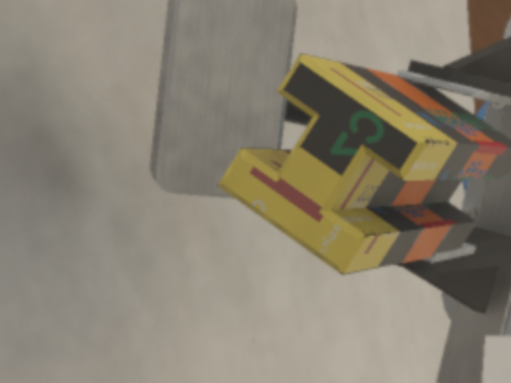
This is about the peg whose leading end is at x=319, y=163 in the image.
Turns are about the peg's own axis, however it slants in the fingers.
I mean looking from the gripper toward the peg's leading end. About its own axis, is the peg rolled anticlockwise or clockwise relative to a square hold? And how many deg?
anticlockwise, 19°
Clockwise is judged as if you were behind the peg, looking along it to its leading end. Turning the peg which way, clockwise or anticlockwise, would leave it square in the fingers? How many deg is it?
clockwise, 19°
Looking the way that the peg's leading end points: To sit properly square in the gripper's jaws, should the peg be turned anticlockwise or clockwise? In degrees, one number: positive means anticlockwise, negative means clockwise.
-19
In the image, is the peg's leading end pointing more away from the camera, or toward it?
toward
